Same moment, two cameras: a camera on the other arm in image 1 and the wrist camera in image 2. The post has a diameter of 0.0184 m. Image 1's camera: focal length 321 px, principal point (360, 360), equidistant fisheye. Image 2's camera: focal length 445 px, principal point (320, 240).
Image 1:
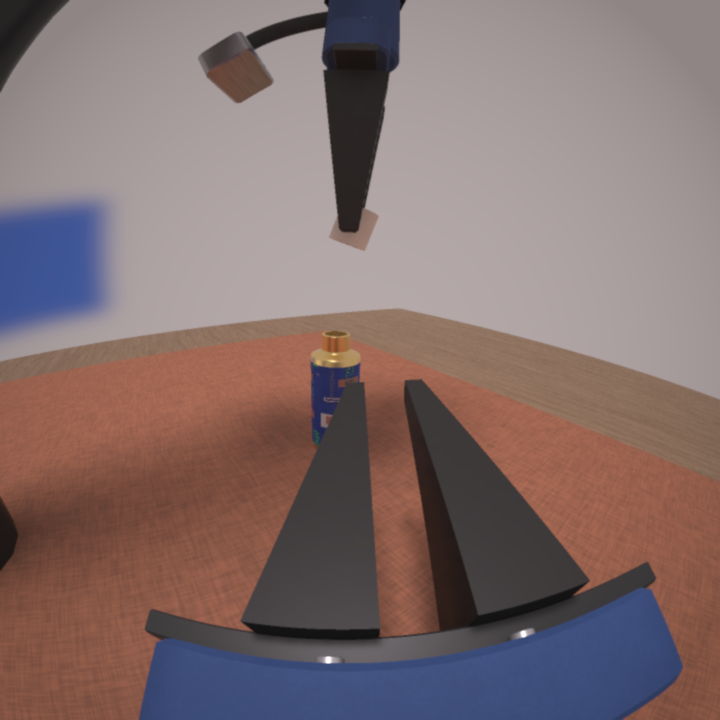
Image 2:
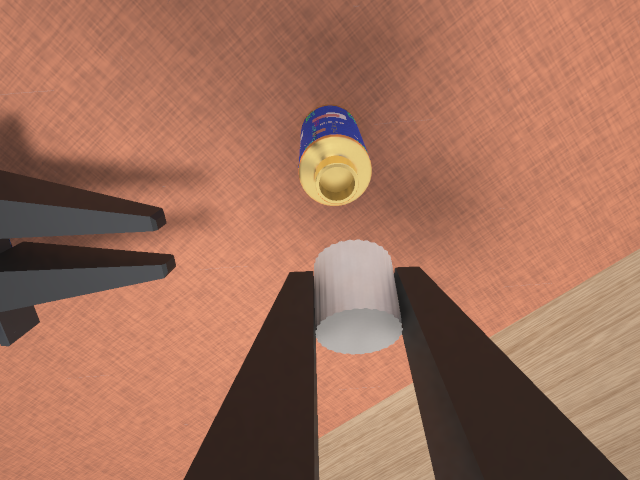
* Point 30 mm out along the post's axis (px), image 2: (341, 214)
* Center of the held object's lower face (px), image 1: (346, 244)
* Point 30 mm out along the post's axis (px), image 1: (337, 287)
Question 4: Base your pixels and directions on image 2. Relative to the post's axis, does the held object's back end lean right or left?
Left
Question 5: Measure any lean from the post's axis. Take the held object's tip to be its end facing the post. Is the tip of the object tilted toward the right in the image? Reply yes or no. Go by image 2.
yes
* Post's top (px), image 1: (336, 333)
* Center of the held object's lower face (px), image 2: (352, 265)
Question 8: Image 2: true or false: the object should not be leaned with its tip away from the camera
false
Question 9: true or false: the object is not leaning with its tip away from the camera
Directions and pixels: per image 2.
true
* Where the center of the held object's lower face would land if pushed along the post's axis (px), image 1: (343, 333)
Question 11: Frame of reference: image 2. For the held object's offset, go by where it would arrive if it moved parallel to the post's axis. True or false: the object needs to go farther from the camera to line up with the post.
False
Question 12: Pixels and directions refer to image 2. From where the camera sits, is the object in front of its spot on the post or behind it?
behind
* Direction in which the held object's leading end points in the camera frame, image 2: [-0.02, -0.73, 0.68]
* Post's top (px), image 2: (337, 184)
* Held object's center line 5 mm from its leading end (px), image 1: (349, 236)
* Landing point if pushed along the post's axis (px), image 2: (341, 194)
